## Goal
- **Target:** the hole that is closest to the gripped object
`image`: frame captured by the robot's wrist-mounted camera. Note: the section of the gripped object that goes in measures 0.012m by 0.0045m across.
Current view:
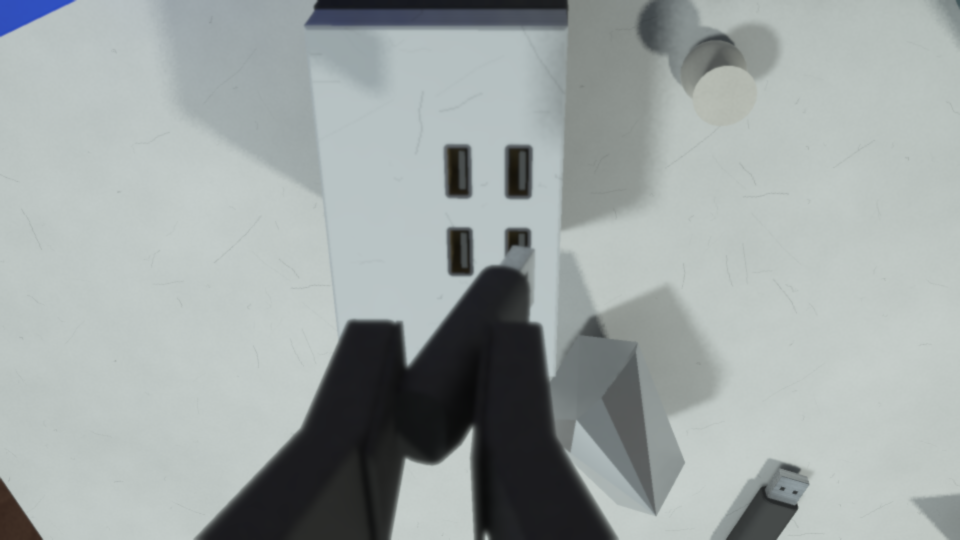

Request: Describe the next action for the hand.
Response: Tilt the gripped object's back end 17 degrees right and 4 degrees to the far side, pivoting on its tip. Move the gripped object 1.6 mm left and 2.5 mm to the near side. Then slide it straight in.
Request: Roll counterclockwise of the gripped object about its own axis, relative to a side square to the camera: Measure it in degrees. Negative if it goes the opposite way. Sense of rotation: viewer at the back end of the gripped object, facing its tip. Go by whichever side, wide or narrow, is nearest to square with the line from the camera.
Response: 29
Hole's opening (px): (518, 172)
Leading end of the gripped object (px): (523, 274)
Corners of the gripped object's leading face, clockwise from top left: (513, 245), (535, 248), (534, 303), (512, 299)
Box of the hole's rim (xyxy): [508, 147, 529, 196]
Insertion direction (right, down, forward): [0.05, -0.52, 0.85]
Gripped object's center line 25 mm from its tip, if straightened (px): (522, 349)
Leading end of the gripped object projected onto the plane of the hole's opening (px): (525, 182)
